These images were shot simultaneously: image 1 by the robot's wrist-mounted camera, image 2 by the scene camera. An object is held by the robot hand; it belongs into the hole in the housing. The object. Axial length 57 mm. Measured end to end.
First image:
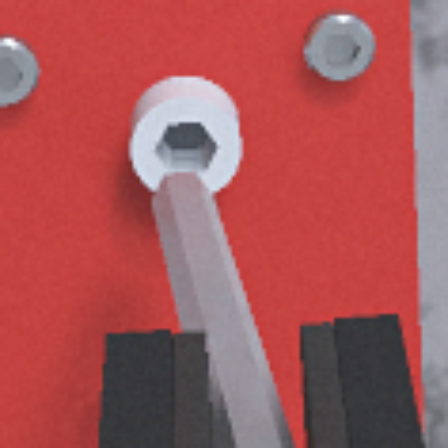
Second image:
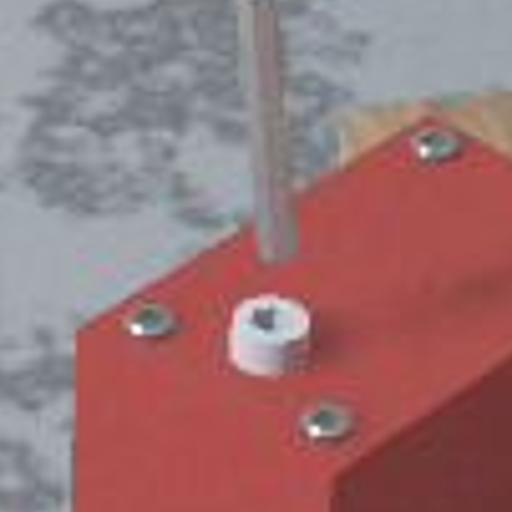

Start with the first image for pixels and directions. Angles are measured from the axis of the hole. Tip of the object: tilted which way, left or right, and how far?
4° to the left

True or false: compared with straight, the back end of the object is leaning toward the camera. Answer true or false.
true

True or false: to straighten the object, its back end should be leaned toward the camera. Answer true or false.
false

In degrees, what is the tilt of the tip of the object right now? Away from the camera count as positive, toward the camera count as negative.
+6°
